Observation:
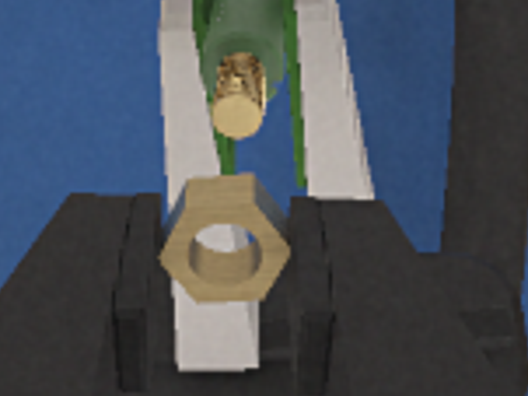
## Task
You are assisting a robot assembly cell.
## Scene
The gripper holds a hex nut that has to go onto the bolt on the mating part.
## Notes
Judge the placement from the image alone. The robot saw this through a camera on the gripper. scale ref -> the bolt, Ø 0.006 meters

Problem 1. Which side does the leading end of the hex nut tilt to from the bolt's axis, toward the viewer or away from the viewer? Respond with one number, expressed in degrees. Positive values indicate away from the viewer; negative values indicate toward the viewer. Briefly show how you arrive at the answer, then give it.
If it were straight, the hex nut would be seen about 34° from end-on
It's seen about 33° from end-on
Its rear end leans 34 - 33 = 1° toward the viewer, so its leading end points away from the viewer
So: +1

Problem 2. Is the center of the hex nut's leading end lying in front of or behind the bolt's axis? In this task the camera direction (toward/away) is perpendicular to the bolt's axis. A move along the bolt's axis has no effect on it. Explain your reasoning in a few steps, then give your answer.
Leading end at (225, 222), bolt at (236, 116)
Gap along the axis ≈ 25.4 mm
Pushed straight on, it lands at (239, 96)
Its miss has a component of 20.9 px toward the viewer
Scale that way ≈ 7.98 px/mm
Offset = 20.9 / 7.98 = 2.6 mm
So: in front

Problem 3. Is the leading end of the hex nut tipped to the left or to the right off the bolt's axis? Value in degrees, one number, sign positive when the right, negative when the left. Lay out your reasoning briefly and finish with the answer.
Leading end at (225, 222)
10 mm back along its center line: (224, 291)
If it were straight, that would be at (217, 293)
The difference has a component of 6.4 px to the right
At about 12.95 px/mm, that's 6.4 / 12.95 = 0.5 mm
Its rear end leans asin(0.5 / 10) = 3° that way, so its leading end points to the left
So: -3
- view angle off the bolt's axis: 27°
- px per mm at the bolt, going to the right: 8.8
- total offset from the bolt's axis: 2.6 mm
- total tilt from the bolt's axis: 3°
